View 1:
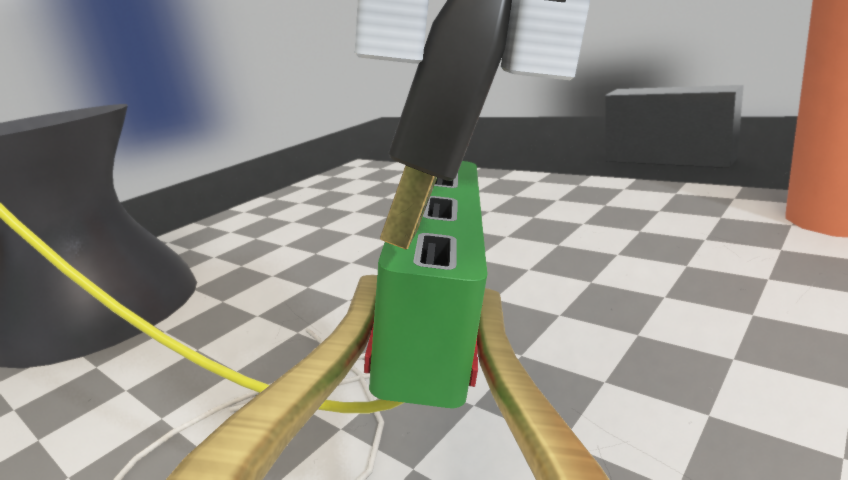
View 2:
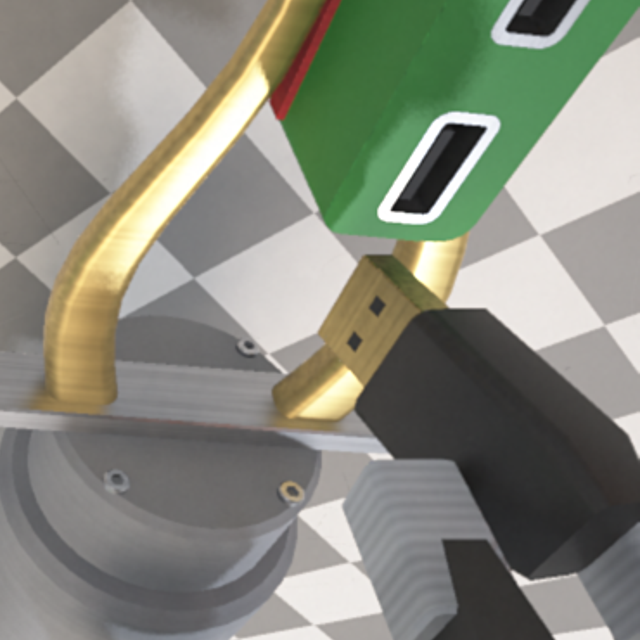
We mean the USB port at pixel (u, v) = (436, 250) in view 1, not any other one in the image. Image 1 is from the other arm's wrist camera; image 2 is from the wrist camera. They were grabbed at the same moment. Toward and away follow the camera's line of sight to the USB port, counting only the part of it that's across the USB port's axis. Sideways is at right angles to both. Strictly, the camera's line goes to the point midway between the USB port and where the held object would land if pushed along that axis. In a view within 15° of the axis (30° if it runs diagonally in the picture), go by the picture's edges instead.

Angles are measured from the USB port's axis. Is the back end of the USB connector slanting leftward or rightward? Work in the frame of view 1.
It slants rightward.
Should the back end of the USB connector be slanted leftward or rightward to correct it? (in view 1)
It should be slanted leftward.
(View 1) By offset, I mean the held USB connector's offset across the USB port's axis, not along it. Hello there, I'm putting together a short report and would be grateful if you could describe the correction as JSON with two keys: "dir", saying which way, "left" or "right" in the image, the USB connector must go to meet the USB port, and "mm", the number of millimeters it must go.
{"dir": "right", "mm": 6.5}
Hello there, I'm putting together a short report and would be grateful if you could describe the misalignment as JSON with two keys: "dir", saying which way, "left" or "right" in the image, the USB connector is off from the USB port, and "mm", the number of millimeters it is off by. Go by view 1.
{"dir": "left", "mm": 6.5}
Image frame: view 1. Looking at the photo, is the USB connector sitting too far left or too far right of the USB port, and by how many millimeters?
Too far left, 6.5 mm
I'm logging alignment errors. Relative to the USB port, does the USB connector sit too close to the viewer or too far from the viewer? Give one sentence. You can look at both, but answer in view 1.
It sits too close to the viewer.
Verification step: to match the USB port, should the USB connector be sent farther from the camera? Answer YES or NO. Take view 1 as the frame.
YES
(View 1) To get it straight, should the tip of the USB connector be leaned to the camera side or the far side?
Lean it 7° to the far side.
